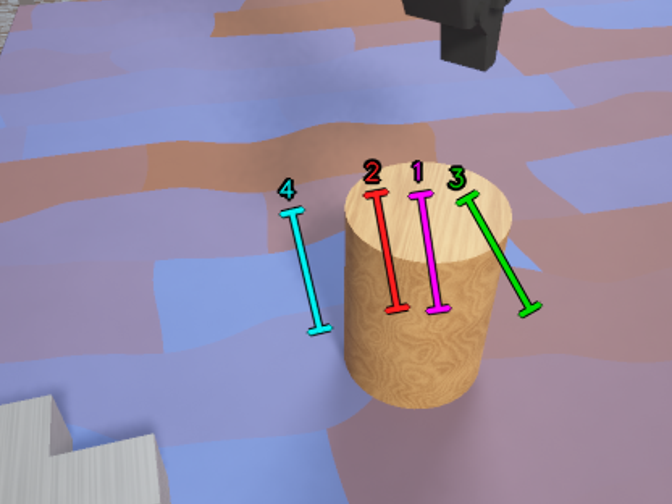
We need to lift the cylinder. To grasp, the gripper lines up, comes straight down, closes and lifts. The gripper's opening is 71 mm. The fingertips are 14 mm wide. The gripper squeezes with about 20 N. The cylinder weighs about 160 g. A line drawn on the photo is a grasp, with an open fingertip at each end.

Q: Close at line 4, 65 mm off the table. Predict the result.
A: The fingers miss it, and close on air.
